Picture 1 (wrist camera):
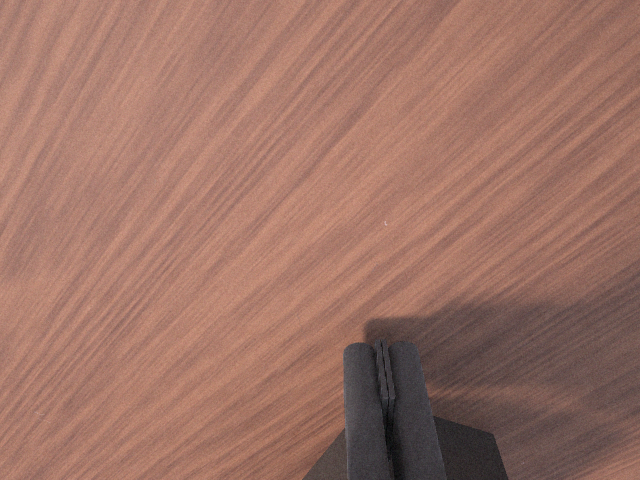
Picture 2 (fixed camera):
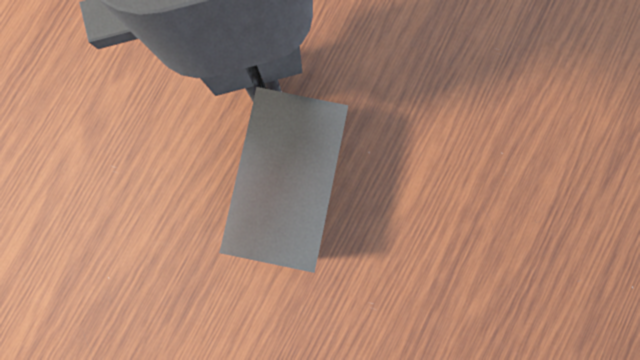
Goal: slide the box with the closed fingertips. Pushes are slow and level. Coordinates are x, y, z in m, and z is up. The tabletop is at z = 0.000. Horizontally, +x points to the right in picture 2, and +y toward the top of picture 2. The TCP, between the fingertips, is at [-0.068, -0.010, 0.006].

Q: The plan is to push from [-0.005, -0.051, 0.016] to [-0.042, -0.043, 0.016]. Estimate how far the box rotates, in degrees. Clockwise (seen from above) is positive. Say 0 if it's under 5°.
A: -37
